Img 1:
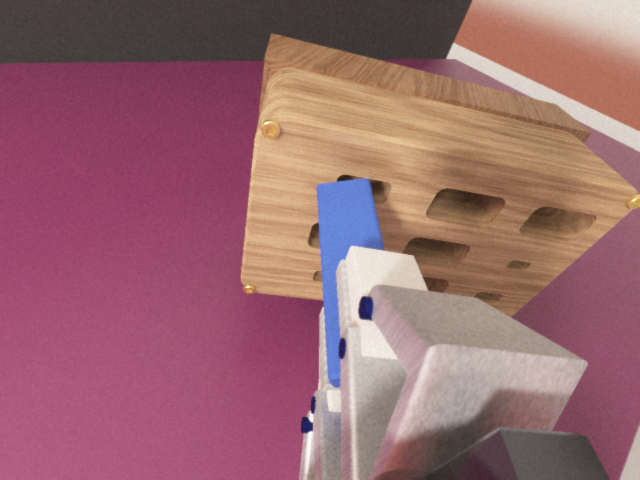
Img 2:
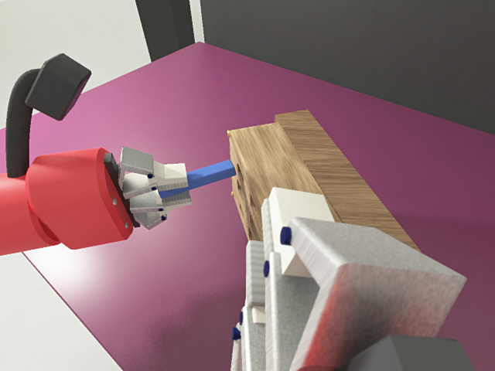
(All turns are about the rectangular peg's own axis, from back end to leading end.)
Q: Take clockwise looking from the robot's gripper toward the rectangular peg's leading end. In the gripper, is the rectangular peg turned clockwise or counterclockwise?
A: Counterclockwise
